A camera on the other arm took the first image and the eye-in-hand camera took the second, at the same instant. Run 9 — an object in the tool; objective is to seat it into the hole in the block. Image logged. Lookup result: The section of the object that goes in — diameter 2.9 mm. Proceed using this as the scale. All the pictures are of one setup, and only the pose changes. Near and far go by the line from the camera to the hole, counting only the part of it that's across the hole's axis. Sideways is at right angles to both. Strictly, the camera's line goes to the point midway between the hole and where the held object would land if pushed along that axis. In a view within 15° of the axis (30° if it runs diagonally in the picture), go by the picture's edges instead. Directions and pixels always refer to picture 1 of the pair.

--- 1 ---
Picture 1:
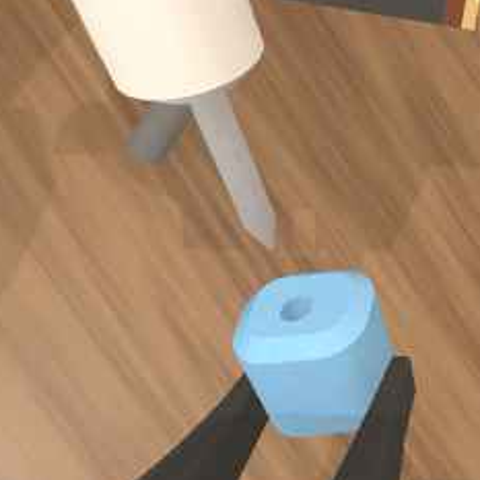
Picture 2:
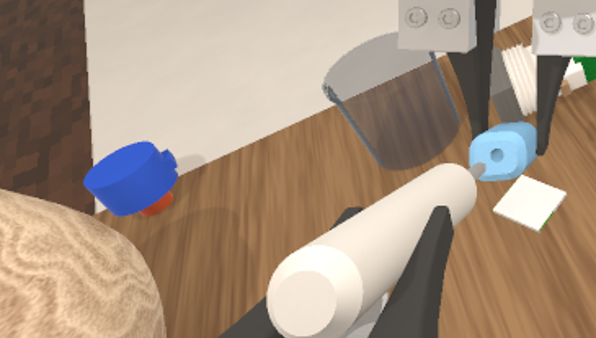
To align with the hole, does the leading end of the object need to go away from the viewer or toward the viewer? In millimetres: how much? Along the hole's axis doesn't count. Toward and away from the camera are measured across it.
0.0 mm
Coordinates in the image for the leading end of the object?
(271, 249)

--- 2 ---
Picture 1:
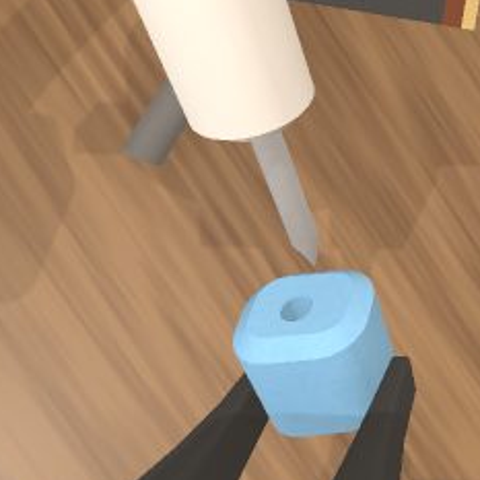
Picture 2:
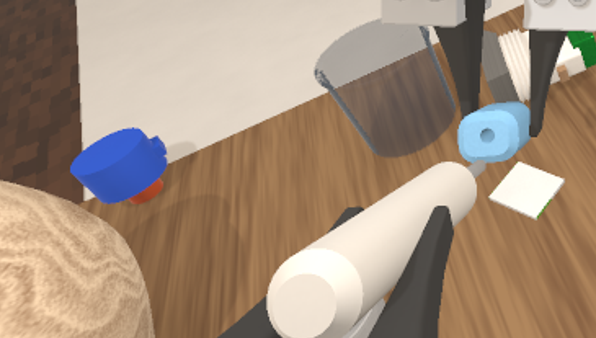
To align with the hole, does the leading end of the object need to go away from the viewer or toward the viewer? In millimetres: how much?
toward, 4.7 mm
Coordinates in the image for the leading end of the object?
(314, 263)

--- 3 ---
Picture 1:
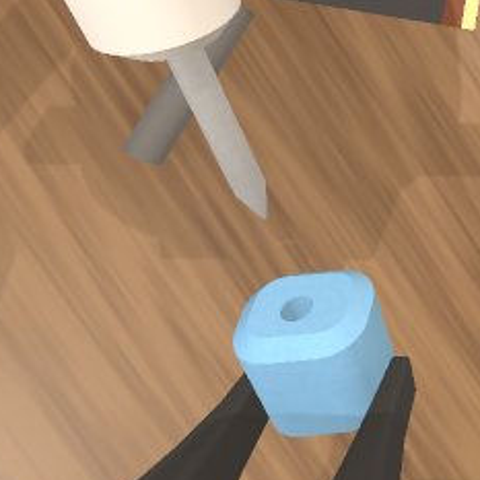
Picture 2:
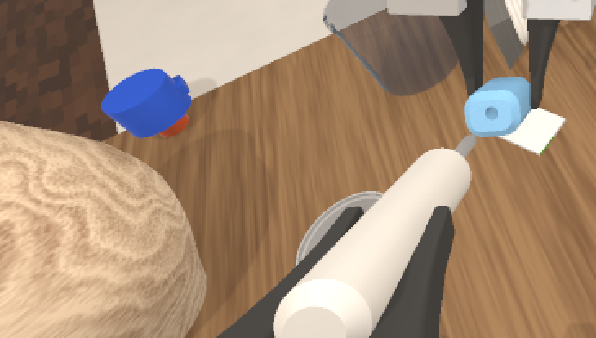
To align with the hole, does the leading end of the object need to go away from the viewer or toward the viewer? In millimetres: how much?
toward, 0.8 mm
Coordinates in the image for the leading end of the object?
(264, 217)

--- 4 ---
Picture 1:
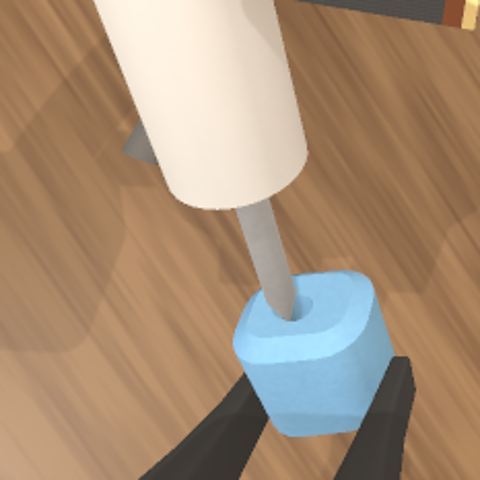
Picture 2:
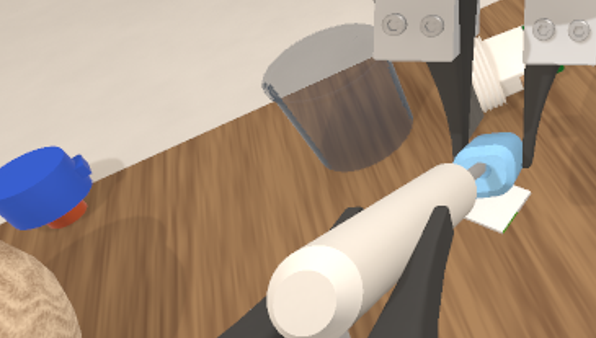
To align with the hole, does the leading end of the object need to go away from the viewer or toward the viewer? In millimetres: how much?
away, 1.1 mm
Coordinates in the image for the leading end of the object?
(288, 319)
